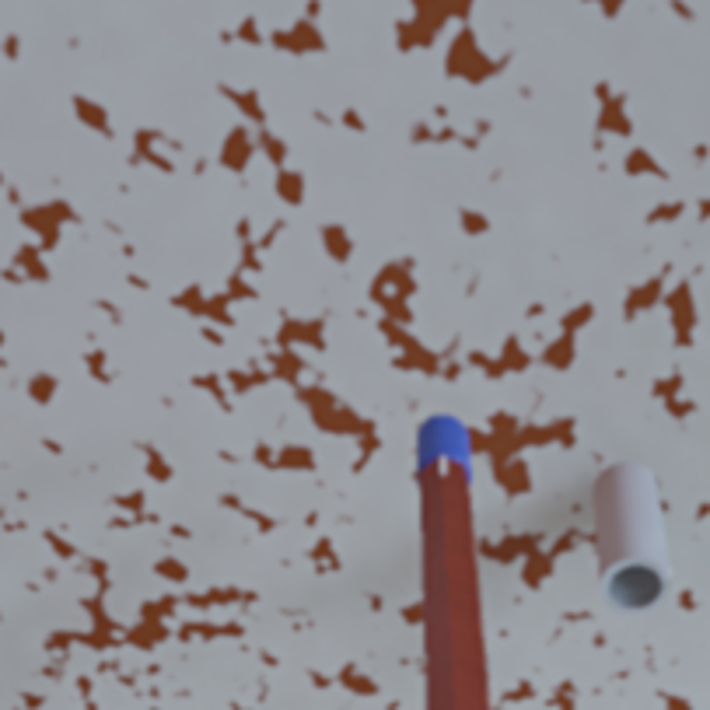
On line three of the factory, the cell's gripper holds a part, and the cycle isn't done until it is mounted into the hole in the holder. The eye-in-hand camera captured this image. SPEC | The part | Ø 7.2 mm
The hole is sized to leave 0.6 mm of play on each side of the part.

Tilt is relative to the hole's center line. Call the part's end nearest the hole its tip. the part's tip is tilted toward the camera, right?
no
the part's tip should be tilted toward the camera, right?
yes
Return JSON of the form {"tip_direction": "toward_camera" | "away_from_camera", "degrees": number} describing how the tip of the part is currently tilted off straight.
{"tip_direction": "away_from_camera", "degrees": 6}
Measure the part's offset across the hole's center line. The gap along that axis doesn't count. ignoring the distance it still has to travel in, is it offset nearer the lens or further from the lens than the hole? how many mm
nearer the lens, 28.3 mm
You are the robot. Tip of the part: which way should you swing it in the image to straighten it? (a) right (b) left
a
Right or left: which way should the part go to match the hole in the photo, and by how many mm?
Right, 27.7 mm
